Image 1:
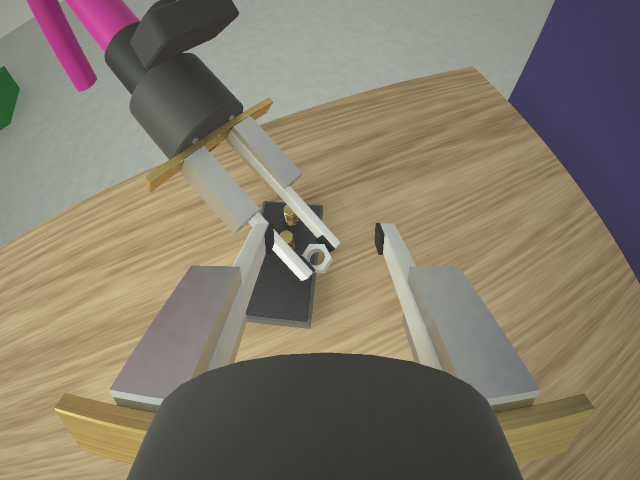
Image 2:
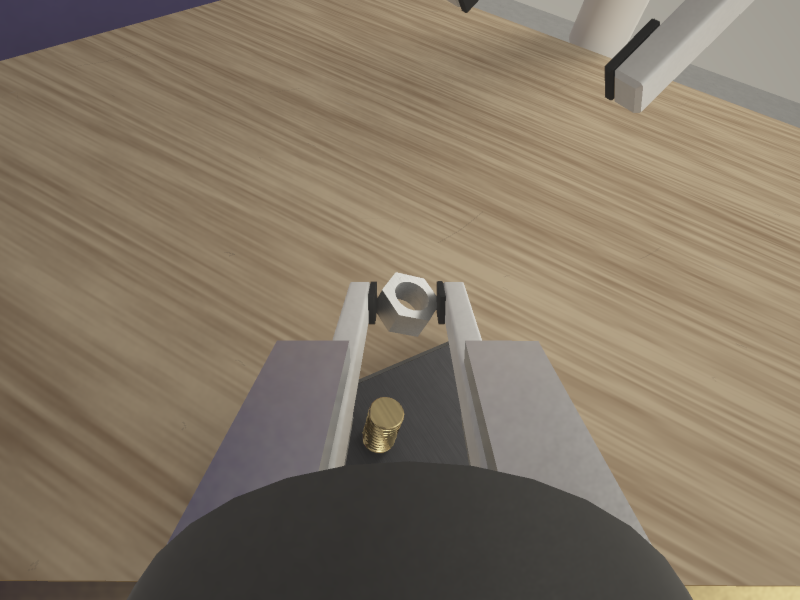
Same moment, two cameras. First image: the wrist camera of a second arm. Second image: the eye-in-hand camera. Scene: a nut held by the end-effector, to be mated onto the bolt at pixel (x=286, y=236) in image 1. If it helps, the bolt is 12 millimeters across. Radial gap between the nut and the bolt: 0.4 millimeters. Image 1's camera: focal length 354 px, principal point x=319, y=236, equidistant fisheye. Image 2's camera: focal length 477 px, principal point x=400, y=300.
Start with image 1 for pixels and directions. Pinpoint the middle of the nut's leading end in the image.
x=318, y=260
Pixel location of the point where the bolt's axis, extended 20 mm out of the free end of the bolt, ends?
x=283, y=225
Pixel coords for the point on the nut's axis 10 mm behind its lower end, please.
x=316, y=257
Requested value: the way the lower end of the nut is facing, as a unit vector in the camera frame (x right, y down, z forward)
[0.15, 0.29, 0.95]
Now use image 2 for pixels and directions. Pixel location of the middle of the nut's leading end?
x=401, y=313
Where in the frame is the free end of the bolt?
x=386, y=412
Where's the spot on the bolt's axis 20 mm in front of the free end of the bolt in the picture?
x=397, y=379
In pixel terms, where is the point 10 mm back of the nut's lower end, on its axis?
x=411, y=296
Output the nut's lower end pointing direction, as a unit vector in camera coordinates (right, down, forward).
[-0.37, 0.60, 0.71]
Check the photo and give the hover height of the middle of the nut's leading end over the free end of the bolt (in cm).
0.93 cm
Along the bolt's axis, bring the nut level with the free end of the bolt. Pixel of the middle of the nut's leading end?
x=396, y=328
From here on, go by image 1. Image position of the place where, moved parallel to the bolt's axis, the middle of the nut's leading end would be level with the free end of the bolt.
x=318, y=264
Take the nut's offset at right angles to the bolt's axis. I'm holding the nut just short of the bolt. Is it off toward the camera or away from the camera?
It's off toward the camera.
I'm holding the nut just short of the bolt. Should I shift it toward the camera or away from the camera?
I should shift it away from the camera.
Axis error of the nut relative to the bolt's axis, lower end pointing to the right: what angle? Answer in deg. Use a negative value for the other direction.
+9
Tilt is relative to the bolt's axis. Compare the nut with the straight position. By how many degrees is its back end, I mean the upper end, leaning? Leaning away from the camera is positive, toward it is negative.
-7°
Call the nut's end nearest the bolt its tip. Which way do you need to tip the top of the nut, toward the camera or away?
away
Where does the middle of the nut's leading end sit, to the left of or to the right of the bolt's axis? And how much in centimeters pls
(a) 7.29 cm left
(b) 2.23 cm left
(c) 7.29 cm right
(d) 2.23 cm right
d
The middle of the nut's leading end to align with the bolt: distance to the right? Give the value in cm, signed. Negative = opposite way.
-2.23
